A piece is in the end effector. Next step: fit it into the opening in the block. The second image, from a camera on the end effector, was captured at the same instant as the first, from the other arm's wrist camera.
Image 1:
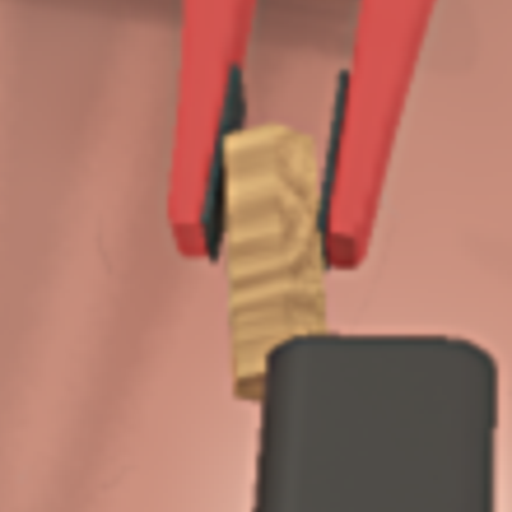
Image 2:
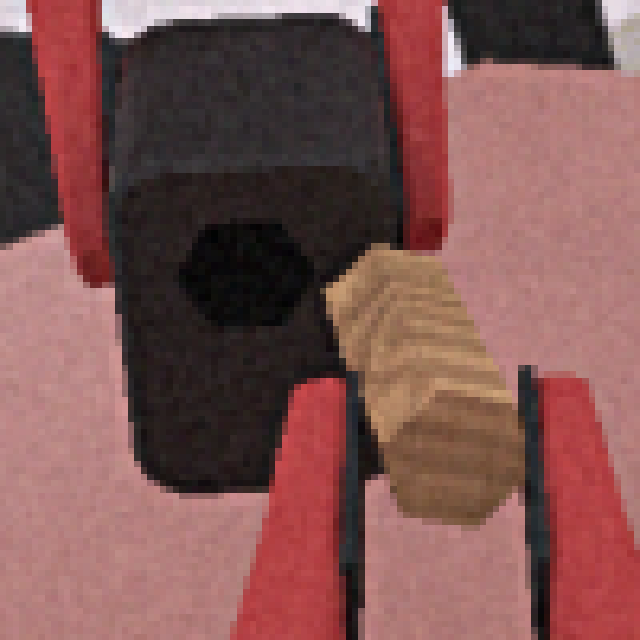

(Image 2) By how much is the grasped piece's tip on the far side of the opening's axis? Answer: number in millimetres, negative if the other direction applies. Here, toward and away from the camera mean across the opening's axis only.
+3.2

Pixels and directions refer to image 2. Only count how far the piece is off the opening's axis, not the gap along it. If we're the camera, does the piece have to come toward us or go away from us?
toward us

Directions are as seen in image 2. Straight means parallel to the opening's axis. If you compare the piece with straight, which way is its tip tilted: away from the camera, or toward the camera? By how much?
Away from the camera, 9 degrees

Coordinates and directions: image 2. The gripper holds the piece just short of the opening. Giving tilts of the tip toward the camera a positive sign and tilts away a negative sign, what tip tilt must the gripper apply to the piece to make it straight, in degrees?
+9°

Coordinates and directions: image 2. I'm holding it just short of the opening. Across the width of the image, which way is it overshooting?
To the right.

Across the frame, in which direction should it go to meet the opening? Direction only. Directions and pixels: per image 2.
left

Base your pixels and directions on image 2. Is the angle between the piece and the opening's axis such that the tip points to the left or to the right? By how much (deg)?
6° left

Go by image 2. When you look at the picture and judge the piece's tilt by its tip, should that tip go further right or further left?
The tip should go further right.

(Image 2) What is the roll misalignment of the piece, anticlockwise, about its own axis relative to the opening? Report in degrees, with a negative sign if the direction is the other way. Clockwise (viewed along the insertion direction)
-19

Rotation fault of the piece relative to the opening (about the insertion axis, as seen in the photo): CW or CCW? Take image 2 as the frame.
CW
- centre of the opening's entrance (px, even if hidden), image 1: (390, 385)
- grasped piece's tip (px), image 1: (281, 387)
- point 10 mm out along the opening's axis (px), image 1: (393, 310)
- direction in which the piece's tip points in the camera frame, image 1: [0.08, 0.94, -0.34]
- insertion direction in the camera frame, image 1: [-0.04, 0.88, -0.48]
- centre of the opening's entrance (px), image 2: (245, 275)
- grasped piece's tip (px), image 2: (390, 306)
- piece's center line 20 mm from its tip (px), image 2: (431, 400)
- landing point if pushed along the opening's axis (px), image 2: (389, 298)
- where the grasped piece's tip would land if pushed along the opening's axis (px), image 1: (280, 397)

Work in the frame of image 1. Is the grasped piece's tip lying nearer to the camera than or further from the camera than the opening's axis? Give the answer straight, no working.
further

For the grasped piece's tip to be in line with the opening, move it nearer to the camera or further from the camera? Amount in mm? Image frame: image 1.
4.2 mm nearer

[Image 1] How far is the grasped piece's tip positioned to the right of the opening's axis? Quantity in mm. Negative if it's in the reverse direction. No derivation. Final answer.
-12.3
